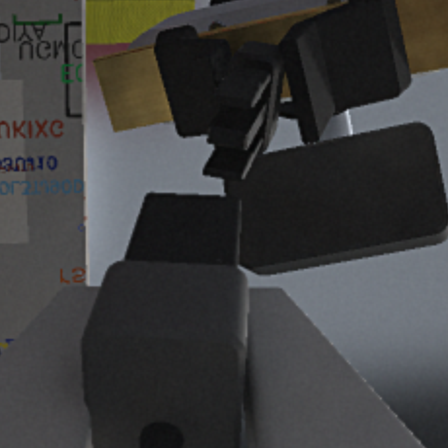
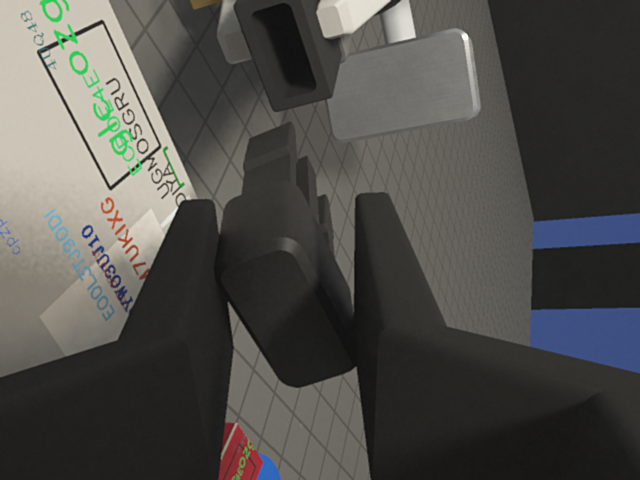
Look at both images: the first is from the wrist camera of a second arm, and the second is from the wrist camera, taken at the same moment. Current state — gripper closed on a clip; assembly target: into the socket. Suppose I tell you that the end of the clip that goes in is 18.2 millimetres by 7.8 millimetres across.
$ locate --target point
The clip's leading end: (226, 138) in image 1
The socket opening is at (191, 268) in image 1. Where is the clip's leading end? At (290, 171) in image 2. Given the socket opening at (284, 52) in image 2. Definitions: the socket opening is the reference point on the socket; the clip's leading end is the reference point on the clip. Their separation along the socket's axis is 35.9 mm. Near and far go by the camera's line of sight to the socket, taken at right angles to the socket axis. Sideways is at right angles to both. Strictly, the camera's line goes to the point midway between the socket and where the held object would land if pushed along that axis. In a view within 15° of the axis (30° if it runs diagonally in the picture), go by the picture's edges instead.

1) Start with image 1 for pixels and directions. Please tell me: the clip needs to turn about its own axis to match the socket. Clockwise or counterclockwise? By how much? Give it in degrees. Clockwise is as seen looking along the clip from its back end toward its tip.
clockwise, 5.0°
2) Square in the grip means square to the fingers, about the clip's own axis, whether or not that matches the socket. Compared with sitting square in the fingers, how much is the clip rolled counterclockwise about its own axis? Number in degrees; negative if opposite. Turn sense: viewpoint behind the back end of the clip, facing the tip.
+21.4
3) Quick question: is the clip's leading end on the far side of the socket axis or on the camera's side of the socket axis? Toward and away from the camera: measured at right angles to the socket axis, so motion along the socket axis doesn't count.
camera's side
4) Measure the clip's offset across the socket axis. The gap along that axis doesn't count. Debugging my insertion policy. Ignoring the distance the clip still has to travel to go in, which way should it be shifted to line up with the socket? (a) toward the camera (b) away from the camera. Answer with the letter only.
b
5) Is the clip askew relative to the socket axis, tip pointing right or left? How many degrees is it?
left, 8.9°
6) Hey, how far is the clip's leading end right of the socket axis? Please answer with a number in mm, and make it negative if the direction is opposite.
+2.7
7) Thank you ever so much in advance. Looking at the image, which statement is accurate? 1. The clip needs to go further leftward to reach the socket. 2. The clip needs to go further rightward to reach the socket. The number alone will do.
1
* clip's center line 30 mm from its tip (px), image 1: (253, 98)
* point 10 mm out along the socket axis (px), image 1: (196, 240)
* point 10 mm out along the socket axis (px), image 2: (276, 70)
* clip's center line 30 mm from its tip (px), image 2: (290, 277)
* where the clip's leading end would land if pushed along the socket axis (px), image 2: (314, 88)
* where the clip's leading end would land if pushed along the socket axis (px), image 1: (217, 214)
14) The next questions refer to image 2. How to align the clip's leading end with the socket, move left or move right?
left
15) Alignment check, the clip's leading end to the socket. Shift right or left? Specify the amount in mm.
left, 8.5 mm
